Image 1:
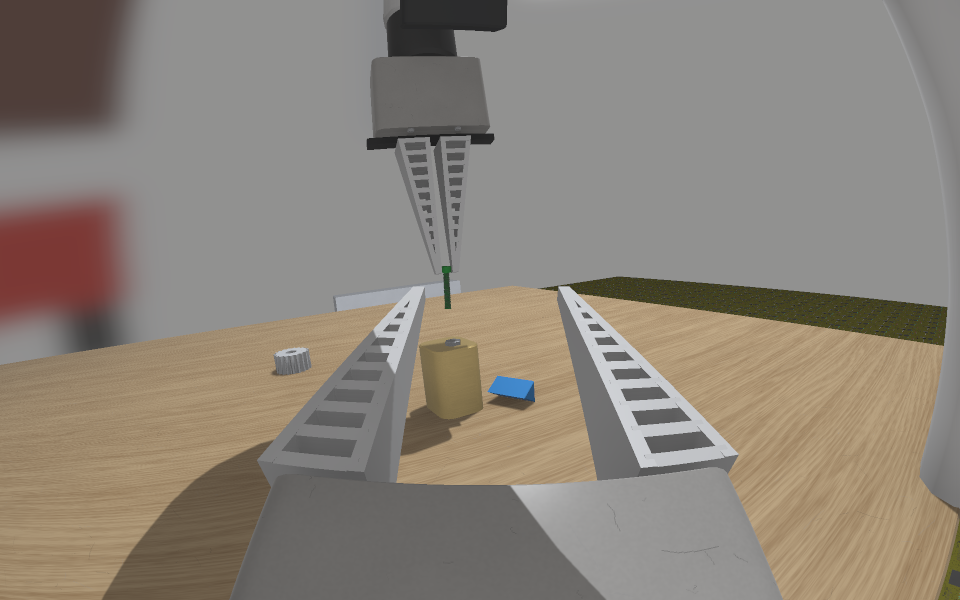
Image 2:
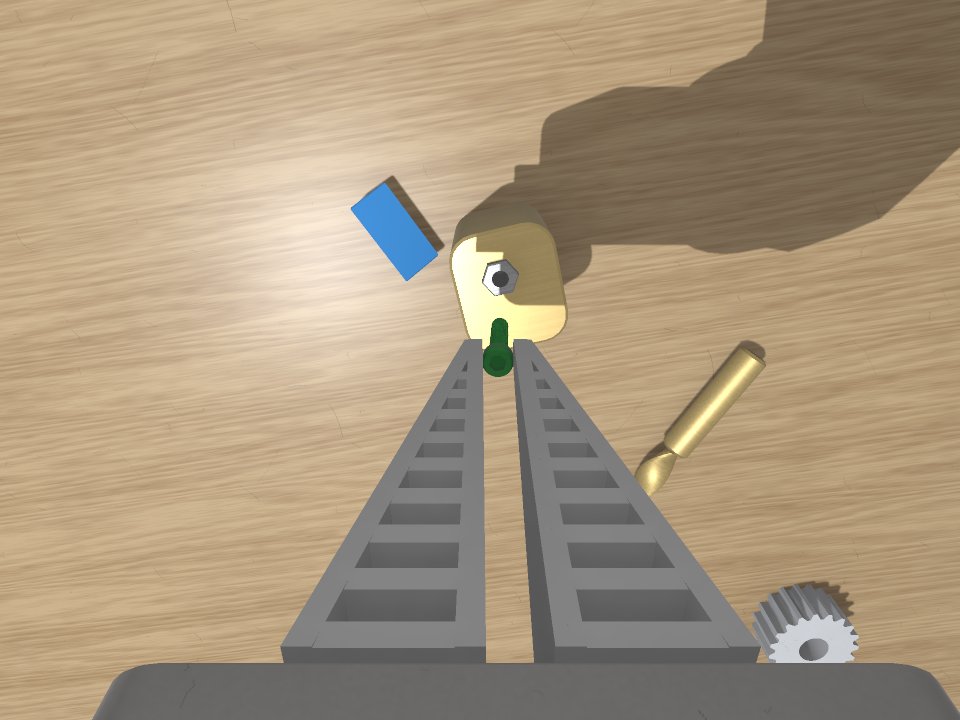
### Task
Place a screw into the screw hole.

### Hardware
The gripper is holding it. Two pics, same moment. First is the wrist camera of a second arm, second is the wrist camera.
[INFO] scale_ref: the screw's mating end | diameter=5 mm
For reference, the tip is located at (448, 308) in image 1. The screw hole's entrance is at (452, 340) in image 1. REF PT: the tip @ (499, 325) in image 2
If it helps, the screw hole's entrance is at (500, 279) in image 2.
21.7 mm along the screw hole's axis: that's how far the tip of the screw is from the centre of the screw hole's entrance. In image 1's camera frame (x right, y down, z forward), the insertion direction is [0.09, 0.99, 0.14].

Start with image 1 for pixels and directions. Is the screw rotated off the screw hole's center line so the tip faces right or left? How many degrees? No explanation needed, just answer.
Left, 3°
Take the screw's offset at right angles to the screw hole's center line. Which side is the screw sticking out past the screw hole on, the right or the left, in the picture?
left
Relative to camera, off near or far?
Far
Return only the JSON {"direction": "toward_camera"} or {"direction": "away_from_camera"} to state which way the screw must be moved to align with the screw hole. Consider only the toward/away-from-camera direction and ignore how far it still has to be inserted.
{"direction": "toward_camera"}
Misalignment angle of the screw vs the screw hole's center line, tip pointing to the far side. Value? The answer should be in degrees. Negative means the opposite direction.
0
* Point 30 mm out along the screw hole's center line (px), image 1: (448, 298)
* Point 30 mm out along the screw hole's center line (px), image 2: (503, 305)
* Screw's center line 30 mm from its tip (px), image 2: (497, 362)
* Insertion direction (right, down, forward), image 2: [0.00, -0.36, 0.93]
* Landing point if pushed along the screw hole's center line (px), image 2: (497, 304)
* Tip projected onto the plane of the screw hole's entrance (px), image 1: (451, 337)
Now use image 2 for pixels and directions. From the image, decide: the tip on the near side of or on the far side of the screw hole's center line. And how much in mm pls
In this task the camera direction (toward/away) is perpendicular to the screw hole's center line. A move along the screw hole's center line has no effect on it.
Far side, 8.3 mm
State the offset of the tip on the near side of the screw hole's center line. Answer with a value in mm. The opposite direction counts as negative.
-8.3
